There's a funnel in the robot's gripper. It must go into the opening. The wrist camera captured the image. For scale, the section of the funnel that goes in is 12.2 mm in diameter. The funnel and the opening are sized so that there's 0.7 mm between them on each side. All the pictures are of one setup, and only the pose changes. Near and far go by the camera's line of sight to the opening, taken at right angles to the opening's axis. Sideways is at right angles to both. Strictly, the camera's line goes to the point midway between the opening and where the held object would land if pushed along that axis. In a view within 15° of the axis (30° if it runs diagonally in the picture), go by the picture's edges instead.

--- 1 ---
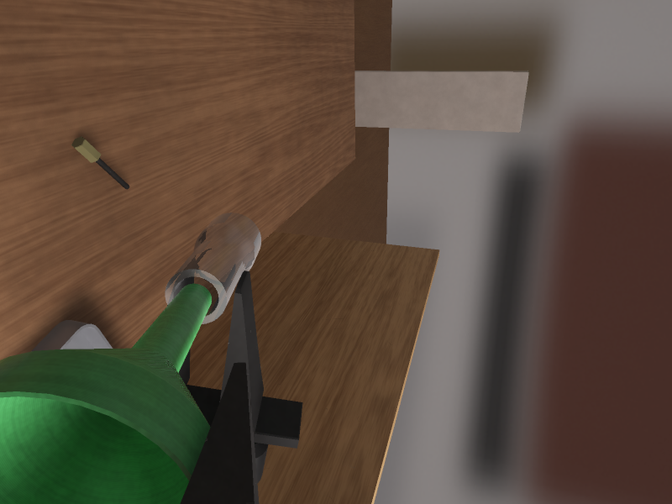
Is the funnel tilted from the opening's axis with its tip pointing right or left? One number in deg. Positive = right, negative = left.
0
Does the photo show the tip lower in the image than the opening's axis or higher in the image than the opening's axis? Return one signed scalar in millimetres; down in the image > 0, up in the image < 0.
0
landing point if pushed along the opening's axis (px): (196, 297)
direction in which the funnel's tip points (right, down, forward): [-0.03, -0.34, 0.94]

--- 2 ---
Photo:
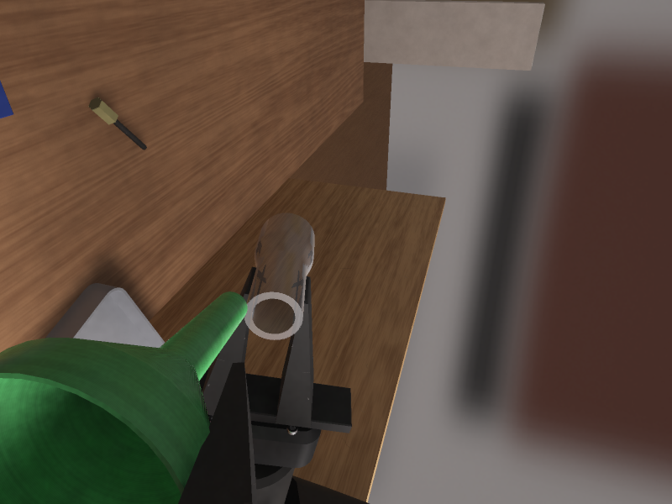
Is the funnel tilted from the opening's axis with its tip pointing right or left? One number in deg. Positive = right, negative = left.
12
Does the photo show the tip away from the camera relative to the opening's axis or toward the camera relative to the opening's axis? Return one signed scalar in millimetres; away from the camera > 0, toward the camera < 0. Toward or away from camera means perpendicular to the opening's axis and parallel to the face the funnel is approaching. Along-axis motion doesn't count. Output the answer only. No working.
-2
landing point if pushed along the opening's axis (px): (233, 301)
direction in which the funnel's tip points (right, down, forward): [0.12, -0.28, 0.95]

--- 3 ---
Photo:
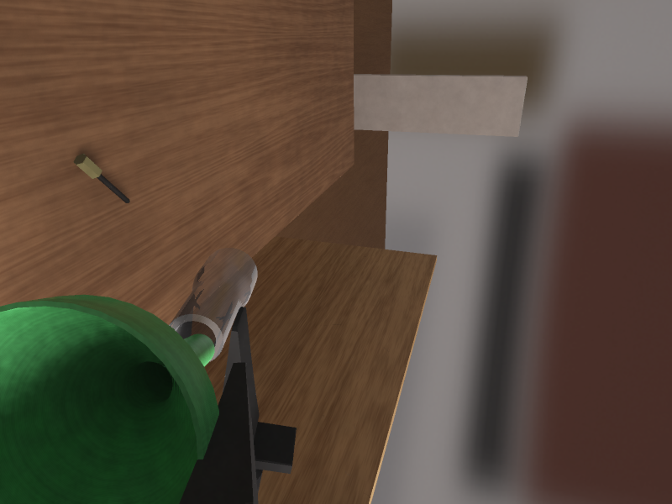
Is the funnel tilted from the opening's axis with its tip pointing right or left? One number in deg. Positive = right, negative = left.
10
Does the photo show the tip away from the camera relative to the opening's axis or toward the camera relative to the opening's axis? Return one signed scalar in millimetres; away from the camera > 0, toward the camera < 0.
-2
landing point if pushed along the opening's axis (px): (204, 338)
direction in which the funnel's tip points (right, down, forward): [-0.03, 0.00, 1.00]

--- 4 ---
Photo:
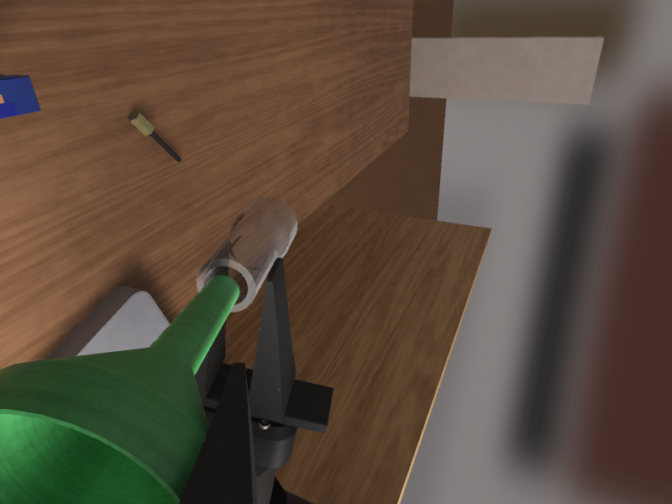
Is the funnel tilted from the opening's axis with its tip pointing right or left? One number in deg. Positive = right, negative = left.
0
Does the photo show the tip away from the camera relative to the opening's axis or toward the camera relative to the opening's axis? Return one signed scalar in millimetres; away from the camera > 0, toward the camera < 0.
0
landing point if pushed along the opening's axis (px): (226, 285)
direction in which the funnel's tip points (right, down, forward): [0.09, -0.40, 0.91]

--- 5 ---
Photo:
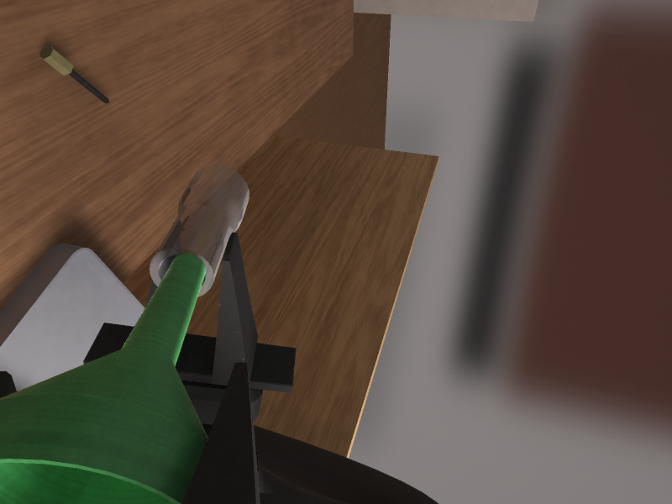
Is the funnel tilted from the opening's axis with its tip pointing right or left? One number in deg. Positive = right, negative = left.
0
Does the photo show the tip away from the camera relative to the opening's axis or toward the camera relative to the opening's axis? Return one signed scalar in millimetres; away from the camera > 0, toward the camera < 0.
-4
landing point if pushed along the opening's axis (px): (189, 266)
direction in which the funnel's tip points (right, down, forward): [-0.04, -0.54, 0.84]

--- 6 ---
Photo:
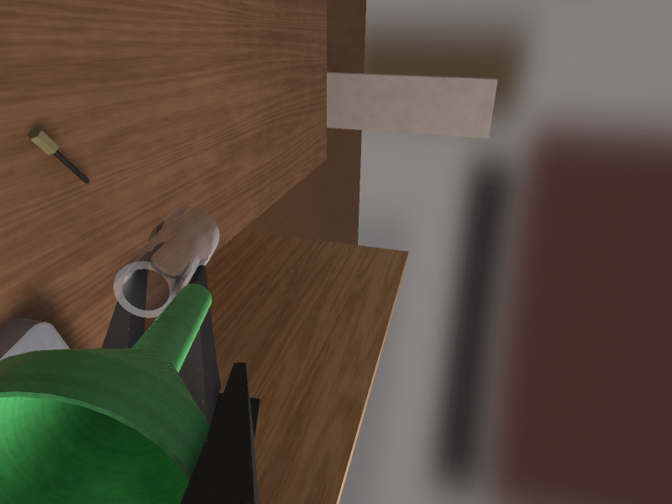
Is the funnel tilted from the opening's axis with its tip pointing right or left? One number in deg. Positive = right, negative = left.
3
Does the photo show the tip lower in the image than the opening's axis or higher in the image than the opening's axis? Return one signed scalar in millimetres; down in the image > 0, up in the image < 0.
3
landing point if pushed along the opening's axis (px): (195, 297)
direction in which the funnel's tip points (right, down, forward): [-0.03, -0.34, 0.94]

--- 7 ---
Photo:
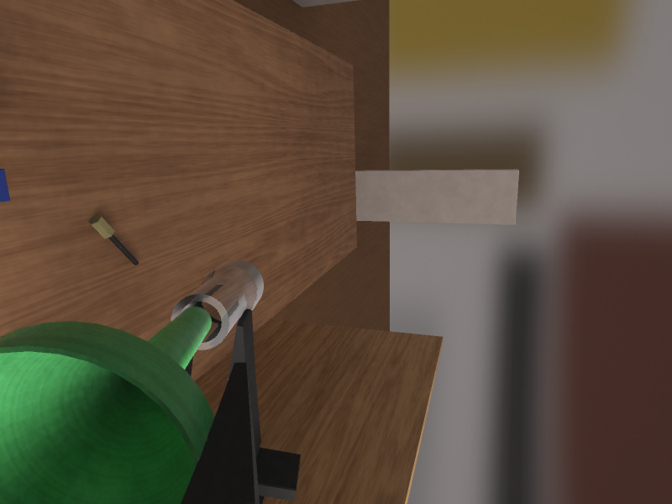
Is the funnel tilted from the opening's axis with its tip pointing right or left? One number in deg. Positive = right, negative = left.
-1
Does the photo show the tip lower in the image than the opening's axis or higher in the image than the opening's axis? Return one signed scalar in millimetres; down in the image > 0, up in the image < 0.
-2
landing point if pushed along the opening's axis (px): (200, 316)
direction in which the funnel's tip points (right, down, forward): [-0.04, -0.18, 0.98]

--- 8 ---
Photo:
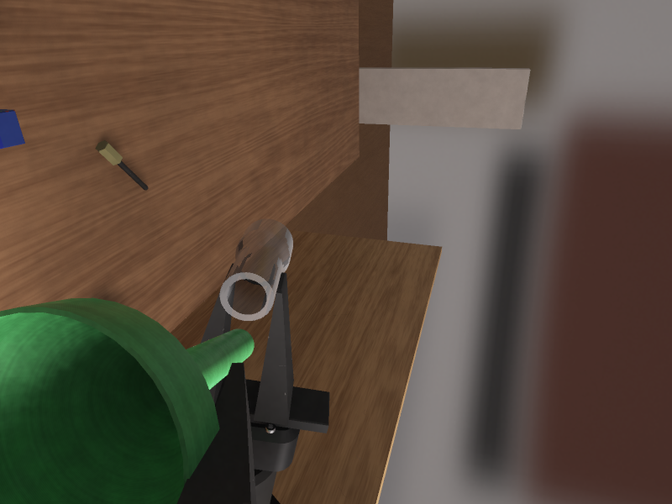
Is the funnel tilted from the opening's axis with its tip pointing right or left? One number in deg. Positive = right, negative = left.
16
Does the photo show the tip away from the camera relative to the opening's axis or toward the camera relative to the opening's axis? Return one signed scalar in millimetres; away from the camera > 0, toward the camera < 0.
6
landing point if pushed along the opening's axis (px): (249, 314)
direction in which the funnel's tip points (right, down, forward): [0.14, -0.03, 0.99]
